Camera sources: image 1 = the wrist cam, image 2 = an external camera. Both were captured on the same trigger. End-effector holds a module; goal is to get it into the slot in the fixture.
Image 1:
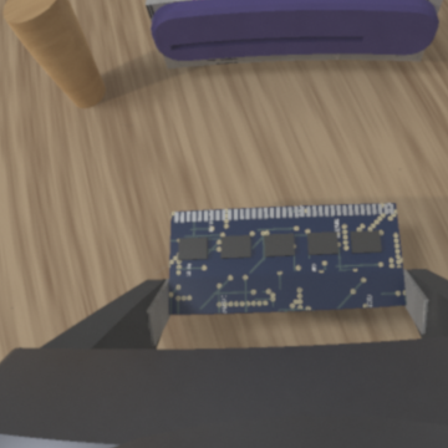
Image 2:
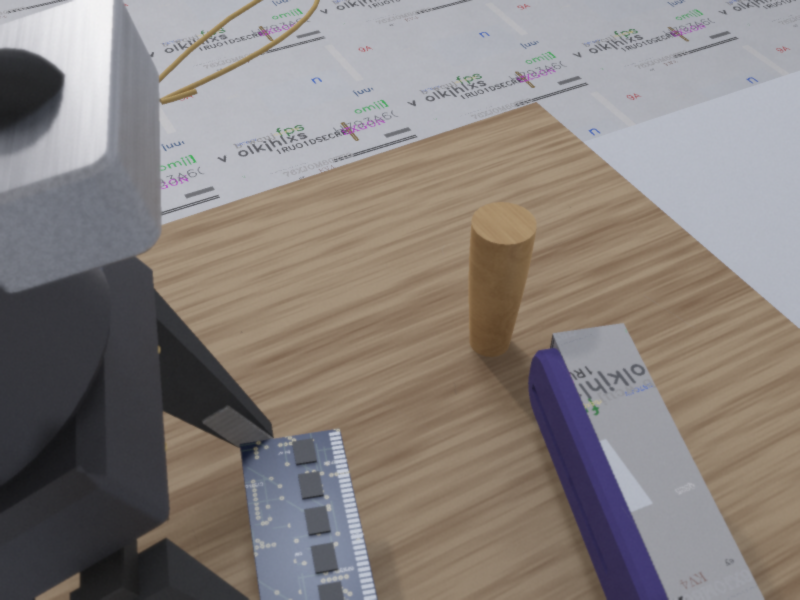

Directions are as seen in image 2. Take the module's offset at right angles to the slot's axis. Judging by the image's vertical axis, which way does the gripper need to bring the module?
Up
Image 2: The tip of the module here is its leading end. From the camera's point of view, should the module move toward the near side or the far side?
Toward the far side.
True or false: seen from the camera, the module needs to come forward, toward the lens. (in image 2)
False
